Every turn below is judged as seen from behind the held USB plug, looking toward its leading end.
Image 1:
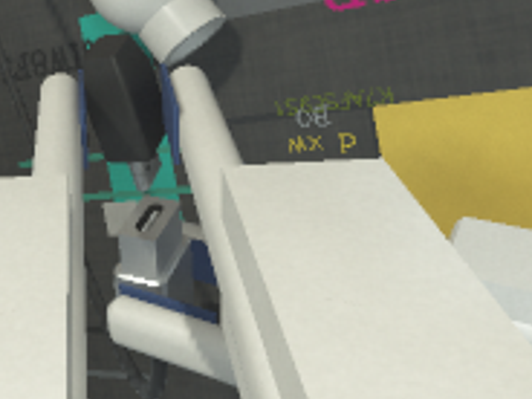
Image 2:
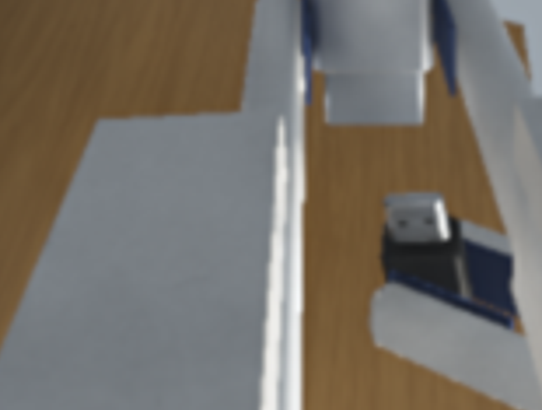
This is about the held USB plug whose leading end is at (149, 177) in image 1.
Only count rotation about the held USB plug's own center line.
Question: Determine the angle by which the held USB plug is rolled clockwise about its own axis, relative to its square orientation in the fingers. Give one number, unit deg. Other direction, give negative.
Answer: 24

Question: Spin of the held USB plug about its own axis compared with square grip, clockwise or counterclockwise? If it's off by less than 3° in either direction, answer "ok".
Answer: Clockwise
